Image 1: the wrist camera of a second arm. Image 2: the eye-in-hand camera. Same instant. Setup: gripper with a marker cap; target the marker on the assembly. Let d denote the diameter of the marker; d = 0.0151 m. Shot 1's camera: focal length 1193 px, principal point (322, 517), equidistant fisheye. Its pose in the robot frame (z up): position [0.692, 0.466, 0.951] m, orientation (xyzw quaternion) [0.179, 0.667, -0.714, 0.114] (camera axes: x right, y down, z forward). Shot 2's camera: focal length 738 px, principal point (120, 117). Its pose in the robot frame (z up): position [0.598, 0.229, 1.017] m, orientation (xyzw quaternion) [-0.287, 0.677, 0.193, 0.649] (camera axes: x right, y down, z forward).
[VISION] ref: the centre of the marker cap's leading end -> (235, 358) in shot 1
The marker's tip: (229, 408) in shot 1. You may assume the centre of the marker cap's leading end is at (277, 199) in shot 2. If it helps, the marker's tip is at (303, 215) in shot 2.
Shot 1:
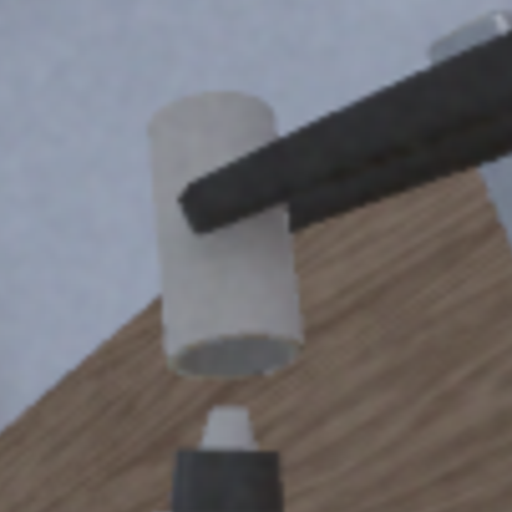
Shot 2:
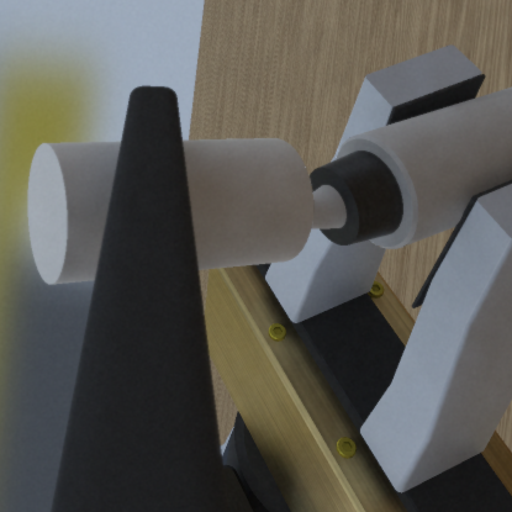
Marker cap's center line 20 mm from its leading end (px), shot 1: (222, 226)
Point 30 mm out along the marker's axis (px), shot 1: (237, 184)
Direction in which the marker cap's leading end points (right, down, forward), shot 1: [0.12, 0.98, -0.18]
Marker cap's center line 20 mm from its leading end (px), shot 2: (158, 206)
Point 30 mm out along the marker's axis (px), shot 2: (140, 272)
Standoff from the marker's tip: 7.6 mm
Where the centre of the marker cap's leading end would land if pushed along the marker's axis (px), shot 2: (317, 185)
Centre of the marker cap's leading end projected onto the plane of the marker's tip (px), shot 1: (234, 414)
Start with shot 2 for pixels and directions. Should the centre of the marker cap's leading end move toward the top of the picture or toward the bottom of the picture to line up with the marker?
Down
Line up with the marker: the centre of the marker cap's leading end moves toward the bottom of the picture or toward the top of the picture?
Down
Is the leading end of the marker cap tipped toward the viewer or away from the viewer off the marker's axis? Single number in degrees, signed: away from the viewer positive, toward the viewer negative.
5.1
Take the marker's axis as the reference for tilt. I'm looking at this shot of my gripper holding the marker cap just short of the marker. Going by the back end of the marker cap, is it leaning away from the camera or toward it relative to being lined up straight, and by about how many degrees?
Toward the camera, 5.1°
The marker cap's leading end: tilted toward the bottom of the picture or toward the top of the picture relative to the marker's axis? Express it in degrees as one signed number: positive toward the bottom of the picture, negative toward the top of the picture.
12.3
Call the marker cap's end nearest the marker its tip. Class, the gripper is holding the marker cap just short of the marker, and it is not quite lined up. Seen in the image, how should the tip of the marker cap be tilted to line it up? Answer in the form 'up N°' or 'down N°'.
up 12.3°
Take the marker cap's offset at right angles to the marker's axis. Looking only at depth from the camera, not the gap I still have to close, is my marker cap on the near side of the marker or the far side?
It's on the near side.
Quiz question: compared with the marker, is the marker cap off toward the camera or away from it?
Toward it
